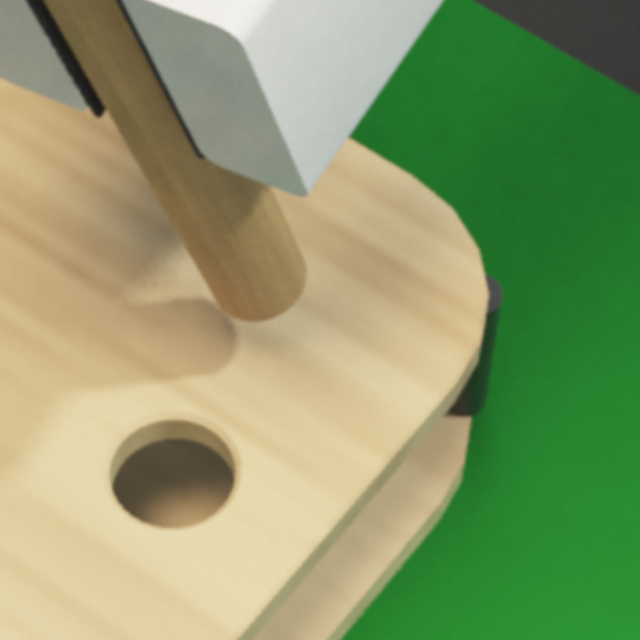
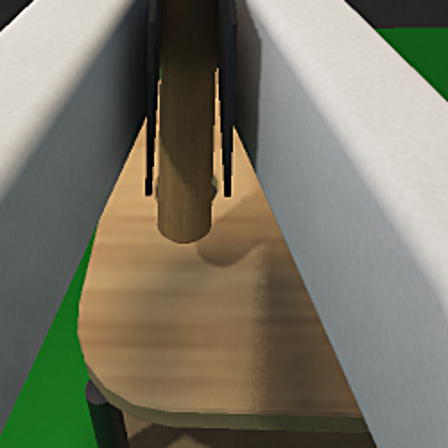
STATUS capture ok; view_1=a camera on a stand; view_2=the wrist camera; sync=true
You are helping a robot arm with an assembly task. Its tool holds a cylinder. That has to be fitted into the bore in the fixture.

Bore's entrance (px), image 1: (172, 470)
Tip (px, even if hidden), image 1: (261, 282)
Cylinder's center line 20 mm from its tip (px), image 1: (205, 174)
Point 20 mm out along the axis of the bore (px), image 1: (161, 350)
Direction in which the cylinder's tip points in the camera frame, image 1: [0.18, 0.34, 0.92]
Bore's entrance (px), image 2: (186, 186)
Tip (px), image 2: (184, 229)
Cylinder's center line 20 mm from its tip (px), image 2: (187, 121)
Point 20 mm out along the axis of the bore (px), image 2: (174, 104)
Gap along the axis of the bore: 9 mm
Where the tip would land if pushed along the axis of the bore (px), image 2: (189, 265)
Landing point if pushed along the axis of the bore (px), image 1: (262, 335)
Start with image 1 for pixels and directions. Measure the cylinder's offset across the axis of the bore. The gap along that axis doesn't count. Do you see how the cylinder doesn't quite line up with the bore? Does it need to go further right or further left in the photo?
It needs to go further left.
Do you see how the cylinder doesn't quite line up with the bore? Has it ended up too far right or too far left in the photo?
It's ended up too far right.
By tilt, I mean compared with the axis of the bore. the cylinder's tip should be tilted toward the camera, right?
yes
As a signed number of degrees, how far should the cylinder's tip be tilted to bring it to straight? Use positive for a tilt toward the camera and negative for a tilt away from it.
+7.0°
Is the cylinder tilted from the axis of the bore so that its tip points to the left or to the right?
Right
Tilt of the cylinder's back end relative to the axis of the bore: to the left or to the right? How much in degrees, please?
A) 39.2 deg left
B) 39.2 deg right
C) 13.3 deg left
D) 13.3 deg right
C
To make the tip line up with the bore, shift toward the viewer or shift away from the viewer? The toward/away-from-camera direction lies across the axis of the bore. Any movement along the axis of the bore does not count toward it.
Toward
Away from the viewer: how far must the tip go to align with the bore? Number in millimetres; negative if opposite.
-14
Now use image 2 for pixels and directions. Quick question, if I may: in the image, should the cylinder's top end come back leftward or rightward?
It should come back 8.7° leftward.
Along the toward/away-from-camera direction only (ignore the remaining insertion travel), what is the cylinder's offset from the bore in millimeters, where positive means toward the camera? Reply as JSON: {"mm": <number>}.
{"mm": 17}
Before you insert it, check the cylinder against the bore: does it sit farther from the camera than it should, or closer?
Closer
